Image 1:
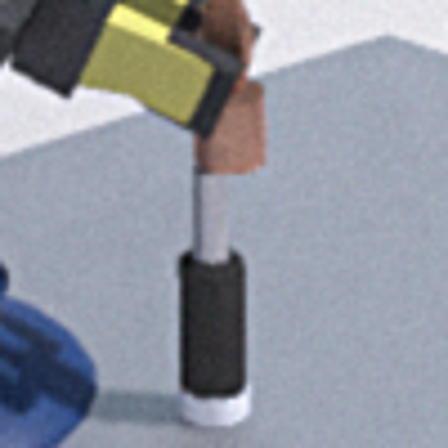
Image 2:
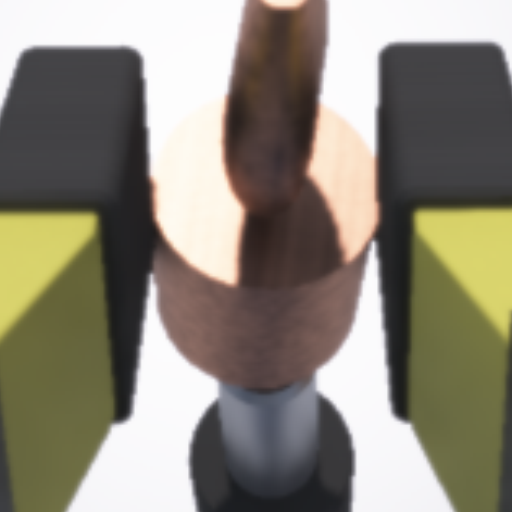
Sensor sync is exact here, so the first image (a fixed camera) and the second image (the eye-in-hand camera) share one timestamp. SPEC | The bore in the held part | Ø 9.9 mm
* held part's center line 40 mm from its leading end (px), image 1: [226, 8]
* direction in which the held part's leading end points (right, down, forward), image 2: [-0.04, 0.63, 0.77]

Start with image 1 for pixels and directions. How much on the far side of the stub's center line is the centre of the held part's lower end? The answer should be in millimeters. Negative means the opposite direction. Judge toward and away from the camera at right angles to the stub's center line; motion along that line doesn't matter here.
-0.1
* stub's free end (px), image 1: [209, 165]

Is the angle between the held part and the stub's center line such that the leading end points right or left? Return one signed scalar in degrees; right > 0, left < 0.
1

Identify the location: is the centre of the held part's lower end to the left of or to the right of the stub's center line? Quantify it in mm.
right, 5.0 mm
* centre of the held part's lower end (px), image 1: [229, 159]
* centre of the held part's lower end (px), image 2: [256, 291]
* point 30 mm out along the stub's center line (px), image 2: [254, 175]

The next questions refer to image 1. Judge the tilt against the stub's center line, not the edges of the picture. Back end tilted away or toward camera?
toward

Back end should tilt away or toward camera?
away
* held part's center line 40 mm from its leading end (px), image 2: [282, 20]
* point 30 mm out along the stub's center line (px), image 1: [208, 49]
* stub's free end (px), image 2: [265, 352]
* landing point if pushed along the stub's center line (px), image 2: [257, 300]
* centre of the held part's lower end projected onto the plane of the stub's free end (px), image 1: [229, 166]
